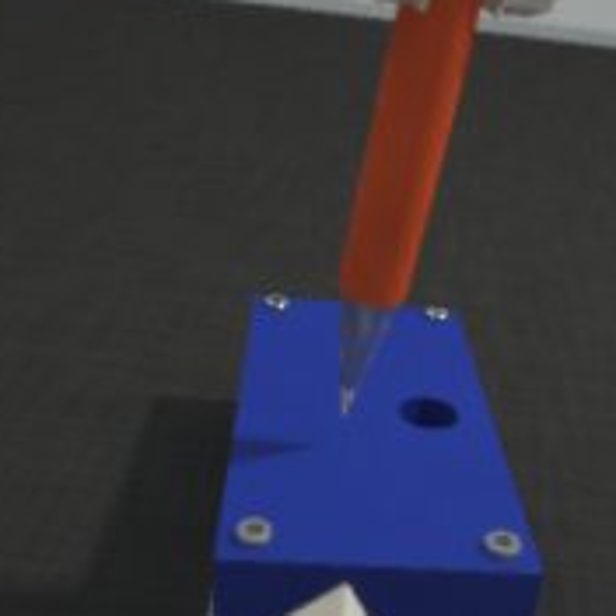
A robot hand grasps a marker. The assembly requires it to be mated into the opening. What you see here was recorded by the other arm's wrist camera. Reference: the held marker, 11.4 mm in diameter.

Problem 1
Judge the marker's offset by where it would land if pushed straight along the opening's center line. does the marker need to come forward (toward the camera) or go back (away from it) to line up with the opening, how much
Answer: back, 17 mm
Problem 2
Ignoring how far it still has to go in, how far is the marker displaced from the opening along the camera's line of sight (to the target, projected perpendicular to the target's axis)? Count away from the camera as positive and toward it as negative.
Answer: -17 mm
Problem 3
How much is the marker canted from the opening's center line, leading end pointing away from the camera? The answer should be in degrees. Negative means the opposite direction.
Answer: 6
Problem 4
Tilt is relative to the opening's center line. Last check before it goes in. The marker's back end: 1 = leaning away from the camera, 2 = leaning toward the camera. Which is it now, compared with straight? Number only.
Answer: 2
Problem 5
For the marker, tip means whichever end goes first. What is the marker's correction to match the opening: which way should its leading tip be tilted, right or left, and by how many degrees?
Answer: Right, 7 degrees
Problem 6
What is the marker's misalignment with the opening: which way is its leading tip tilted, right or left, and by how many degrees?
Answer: Left, 7 degrees
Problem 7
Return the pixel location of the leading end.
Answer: [341, 413]
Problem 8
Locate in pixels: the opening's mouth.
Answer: [428, 412]
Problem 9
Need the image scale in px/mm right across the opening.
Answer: 5.0
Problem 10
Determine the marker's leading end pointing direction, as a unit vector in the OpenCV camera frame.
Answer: [-0.20, 0.84, 0.51]
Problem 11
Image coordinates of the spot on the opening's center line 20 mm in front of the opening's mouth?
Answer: [441, 321]
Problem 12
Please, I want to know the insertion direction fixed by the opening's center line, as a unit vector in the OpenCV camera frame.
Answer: [-0.10, 0.90, 0.41]
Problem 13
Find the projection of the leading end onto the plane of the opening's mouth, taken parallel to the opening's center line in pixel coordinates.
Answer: [338, 447]
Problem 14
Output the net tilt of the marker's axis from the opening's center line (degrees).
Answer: 9°
